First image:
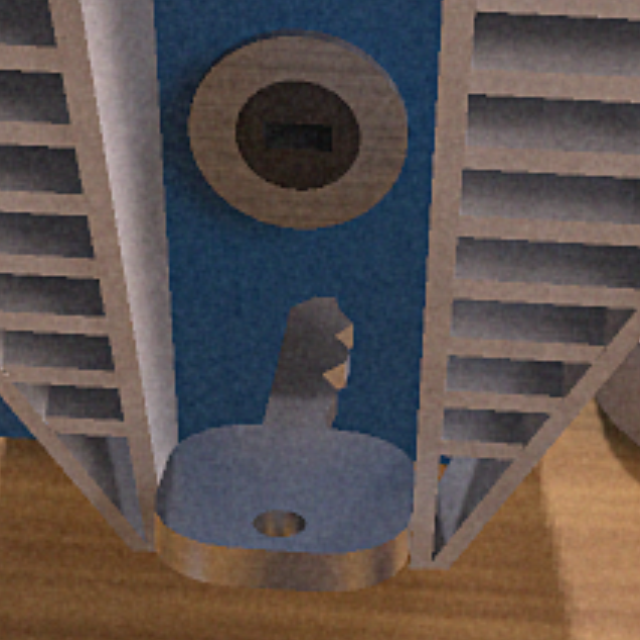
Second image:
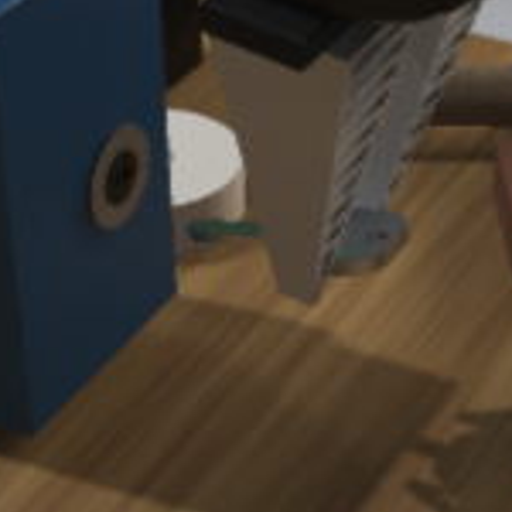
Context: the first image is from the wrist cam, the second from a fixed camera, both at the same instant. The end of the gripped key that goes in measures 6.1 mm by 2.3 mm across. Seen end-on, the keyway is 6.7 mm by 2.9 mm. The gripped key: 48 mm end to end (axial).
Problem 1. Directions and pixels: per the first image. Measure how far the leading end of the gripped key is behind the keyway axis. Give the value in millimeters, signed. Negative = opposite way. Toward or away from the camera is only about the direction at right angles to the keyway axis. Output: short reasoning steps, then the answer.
The first image: leading end at (325, 308), keyway at (297, 136)
The second image: leading end at (190, 228), keyway at (121, 177)
Let g be the gap along the axis, d the offset away from the first image's camera, and s the offset to the right in the first image
s ≈ 5.0 mm
In the first image it looks 15.2 mm out along the axis: 0.53 g + 0.85 d - 0.02 s = 15.2
In the second image it looks 16.0 mm out along the axis: 0.88 g + 0.25 d + 0.41 s = 16.0
Solving: g = 13.1 mm, d = 9.9 mm
Answer: 9.9

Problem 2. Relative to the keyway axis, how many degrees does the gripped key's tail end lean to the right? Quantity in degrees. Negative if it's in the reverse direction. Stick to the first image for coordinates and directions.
-2

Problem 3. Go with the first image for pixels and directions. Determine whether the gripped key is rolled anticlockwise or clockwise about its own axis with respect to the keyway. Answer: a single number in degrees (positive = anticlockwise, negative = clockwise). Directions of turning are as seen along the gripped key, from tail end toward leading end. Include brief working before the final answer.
Across its leading end, its midline runs from (315, 307) to (335, 309)
Matched to the keyway, that would run from (315, 307) to (335, 309)
So it's rolled about 0°
Answer: 0

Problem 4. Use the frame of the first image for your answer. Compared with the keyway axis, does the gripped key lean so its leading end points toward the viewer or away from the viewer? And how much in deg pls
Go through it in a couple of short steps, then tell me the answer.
If it were straight, the gripped key would be seen about 37° from end-on
It's seen about 24° from end-on
Its tail end leans 37 - 24 = 13° toward the viewer, so its leading end points away from the viewer
Answer: Away, 13 degrees
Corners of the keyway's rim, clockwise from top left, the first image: (263, 121), (332, 125), (332, 151), (263, 147)
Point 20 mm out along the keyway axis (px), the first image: (277, 257)
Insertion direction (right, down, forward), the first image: [0.07, -0.68, 0.73]
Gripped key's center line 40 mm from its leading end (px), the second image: (362, 242)
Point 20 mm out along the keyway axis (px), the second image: (207, 203)
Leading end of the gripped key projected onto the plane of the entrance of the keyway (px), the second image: (134, 211)
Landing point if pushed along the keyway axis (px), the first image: (335, 229)

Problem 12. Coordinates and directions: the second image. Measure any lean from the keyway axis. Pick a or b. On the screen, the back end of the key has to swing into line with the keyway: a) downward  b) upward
a

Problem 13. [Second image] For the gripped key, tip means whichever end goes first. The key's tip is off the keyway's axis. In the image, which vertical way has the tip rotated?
Down
